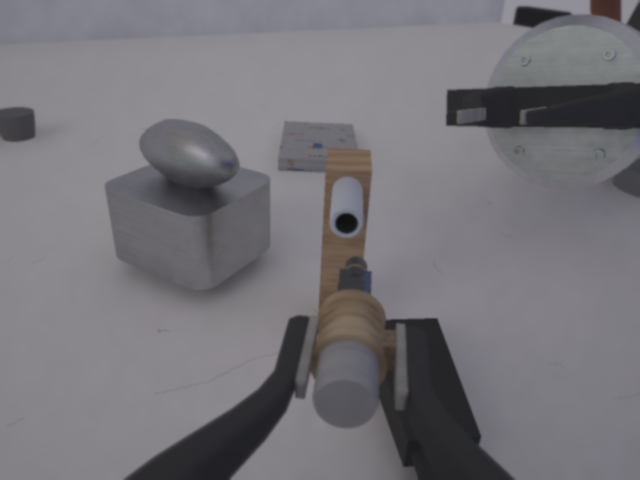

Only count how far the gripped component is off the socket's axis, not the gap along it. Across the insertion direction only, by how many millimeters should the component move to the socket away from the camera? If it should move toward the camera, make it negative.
-6.7 mm

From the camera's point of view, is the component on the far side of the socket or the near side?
The far side

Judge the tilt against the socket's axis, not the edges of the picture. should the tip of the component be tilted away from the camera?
no

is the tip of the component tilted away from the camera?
yes

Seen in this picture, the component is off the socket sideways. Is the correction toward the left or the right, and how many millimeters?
Toward the left, 2.6 mm

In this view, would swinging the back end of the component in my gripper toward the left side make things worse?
Yes
